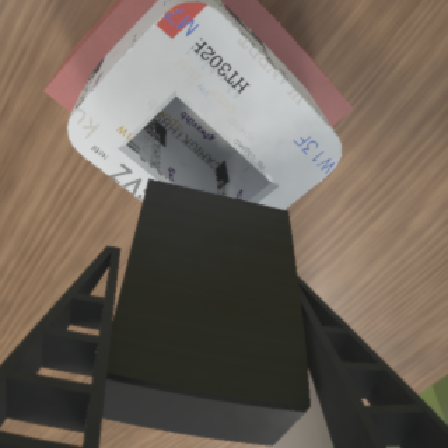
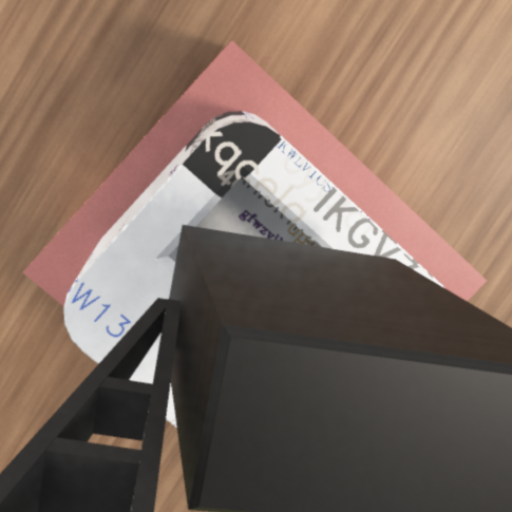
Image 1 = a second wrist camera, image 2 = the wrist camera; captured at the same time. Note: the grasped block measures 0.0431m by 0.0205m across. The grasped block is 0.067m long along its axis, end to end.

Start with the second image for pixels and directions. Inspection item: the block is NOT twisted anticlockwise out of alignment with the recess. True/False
False
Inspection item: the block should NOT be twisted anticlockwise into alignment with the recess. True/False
True
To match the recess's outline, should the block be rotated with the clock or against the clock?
with
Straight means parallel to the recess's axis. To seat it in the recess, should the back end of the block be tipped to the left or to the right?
left
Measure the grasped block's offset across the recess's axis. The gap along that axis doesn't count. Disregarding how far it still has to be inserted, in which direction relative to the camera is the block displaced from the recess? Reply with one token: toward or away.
toward
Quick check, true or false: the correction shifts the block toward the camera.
False
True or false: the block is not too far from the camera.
True
